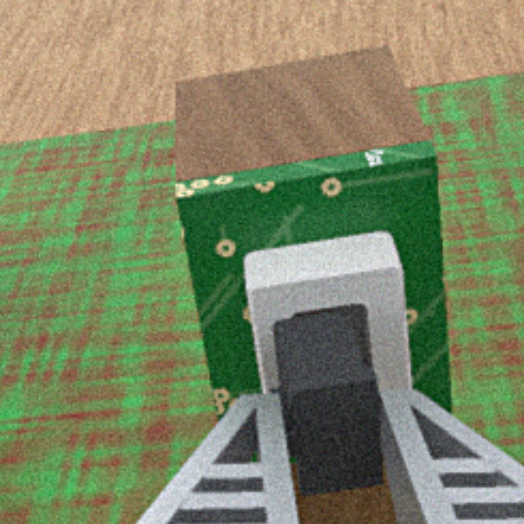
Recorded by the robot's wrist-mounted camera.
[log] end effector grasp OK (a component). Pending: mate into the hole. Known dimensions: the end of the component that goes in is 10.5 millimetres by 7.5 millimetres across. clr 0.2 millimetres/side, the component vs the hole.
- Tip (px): (311, 357)
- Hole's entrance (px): (332, 352)
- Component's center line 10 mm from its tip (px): (327, 407)
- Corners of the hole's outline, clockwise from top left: (288, 313), (366, 301), (375, 390), (301, 400)
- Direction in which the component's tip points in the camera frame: [-0.05, -0.52, 0.85]
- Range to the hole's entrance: 13.3 cm
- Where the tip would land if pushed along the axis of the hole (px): (311, 355)

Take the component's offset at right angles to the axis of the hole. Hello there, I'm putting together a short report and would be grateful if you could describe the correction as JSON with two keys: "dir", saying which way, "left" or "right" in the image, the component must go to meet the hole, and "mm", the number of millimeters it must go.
{"dir": "right", "mm": 2.3}

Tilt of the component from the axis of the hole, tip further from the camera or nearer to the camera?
Further

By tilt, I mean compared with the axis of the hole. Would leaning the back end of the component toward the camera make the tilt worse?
Yes

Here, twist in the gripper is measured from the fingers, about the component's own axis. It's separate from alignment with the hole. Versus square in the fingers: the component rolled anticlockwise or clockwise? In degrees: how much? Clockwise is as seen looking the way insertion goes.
5° anticlockwise

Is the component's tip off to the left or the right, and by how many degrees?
The left, 4°

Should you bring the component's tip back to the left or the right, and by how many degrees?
The right, 4°

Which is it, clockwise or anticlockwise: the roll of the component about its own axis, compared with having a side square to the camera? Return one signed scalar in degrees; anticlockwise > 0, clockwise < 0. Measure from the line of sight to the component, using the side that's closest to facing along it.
-11
